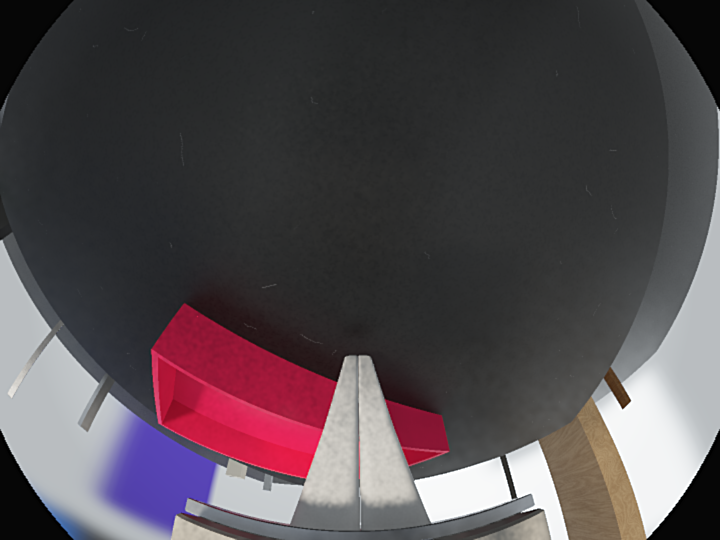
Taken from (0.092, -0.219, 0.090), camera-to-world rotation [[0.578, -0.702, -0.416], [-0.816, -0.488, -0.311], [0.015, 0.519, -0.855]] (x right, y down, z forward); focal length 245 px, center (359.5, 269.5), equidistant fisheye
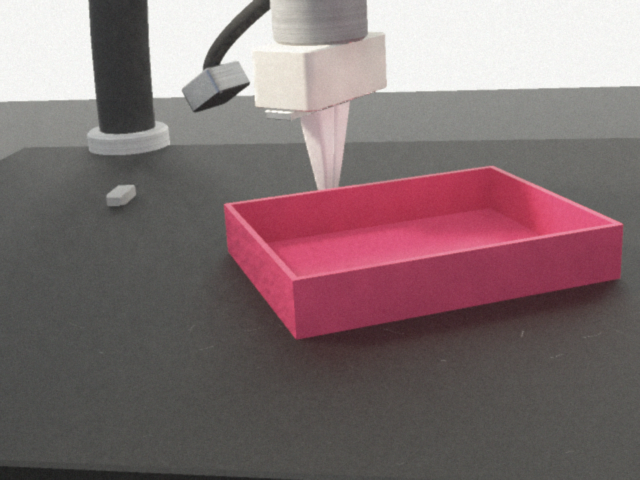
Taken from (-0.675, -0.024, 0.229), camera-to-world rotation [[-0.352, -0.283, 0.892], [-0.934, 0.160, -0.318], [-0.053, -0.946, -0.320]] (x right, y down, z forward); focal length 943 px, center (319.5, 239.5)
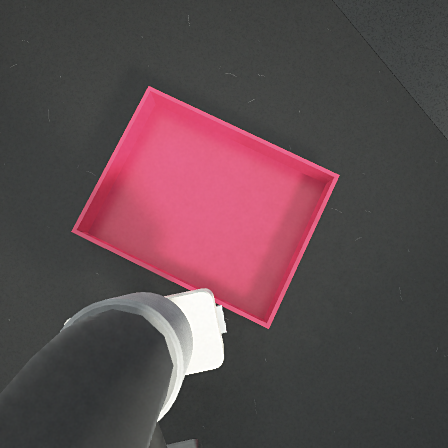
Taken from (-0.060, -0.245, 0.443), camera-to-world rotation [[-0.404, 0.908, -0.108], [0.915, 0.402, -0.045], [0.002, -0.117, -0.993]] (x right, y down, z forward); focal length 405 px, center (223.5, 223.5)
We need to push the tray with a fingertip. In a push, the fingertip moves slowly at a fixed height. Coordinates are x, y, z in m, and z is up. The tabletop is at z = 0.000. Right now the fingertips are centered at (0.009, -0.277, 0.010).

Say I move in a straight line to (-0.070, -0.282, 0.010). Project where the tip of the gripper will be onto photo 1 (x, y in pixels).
(301, 411)

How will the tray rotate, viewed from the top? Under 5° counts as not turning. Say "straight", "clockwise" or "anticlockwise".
straight
